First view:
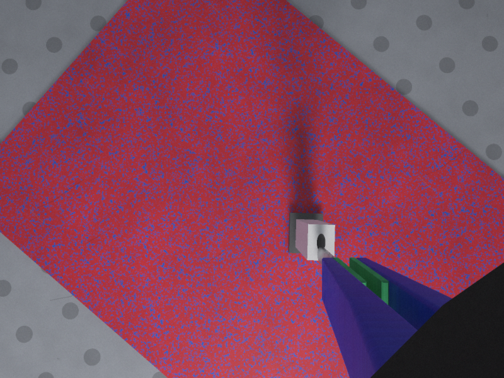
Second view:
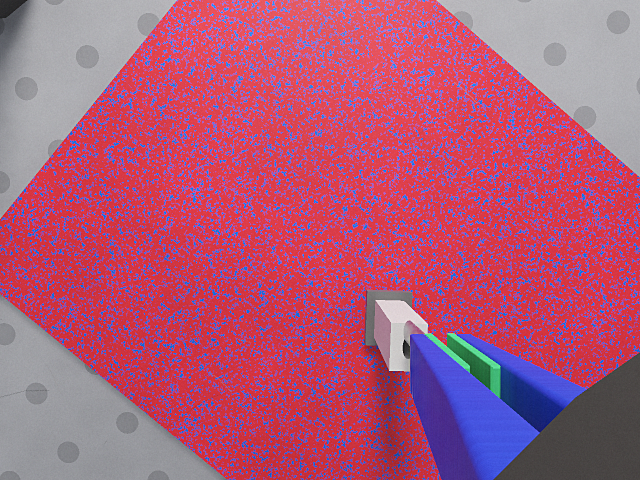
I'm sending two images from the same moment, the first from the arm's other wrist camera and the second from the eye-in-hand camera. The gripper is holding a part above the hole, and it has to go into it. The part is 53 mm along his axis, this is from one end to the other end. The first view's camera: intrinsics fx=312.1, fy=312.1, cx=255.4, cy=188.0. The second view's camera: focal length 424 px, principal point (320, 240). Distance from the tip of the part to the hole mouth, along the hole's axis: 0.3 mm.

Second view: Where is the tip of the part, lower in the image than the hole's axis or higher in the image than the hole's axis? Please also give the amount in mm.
higher, 6.5 mm
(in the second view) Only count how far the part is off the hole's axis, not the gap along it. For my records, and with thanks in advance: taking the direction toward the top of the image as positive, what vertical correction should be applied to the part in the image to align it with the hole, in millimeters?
-6.5 mm
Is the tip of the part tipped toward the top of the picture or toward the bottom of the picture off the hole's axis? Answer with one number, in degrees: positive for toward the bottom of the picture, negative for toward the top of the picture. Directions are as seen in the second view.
2
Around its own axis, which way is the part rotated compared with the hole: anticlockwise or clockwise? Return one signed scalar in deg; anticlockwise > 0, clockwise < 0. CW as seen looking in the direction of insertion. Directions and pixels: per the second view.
2
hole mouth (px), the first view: (321, 242)
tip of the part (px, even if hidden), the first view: (321, 254)
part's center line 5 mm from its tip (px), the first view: (323, 256)
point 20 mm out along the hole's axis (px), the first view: (329, 247)
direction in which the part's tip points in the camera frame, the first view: [0.00, 0.00, 1.00]
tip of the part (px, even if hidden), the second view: (408, 331)
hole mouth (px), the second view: (408, 347)
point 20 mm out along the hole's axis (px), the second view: (420, 364)
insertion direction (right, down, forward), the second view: [0.00, -0.04, 1.00]
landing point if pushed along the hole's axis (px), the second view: (408, 331)
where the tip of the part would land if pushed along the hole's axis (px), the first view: (321, 254)
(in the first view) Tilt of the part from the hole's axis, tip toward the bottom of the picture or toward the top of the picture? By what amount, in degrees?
up, 2°
